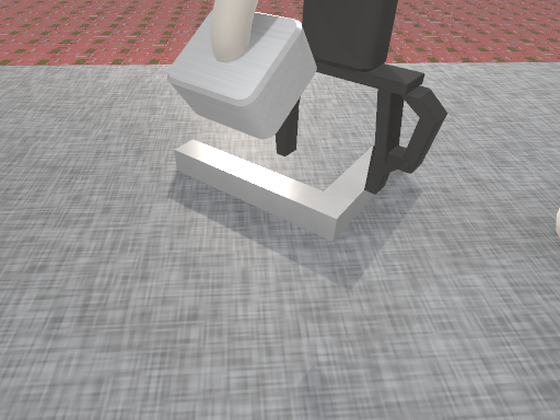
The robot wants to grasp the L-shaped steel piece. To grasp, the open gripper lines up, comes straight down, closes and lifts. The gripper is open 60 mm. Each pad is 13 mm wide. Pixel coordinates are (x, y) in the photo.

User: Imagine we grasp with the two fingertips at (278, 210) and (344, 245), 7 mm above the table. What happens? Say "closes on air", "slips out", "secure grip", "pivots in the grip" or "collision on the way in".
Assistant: collision on the way in
